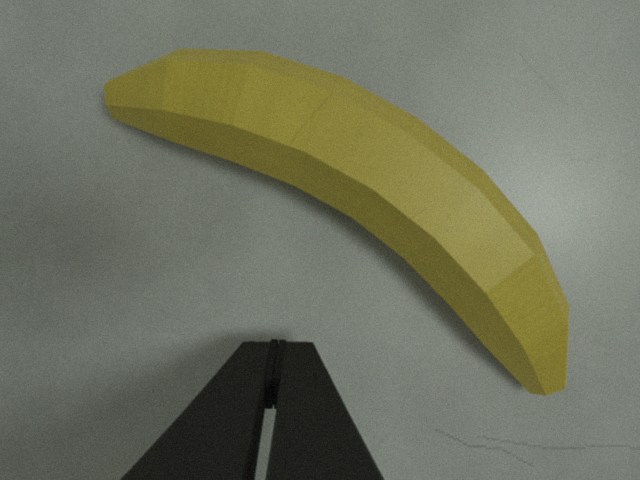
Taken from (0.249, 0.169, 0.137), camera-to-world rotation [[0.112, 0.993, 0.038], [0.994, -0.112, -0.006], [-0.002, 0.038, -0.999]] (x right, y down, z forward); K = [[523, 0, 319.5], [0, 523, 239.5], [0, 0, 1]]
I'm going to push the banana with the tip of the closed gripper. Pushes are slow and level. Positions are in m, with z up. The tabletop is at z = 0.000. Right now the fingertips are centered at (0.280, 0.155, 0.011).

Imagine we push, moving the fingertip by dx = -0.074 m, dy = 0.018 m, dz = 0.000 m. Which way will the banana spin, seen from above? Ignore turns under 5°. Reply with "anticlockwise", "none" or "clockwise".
clockwise
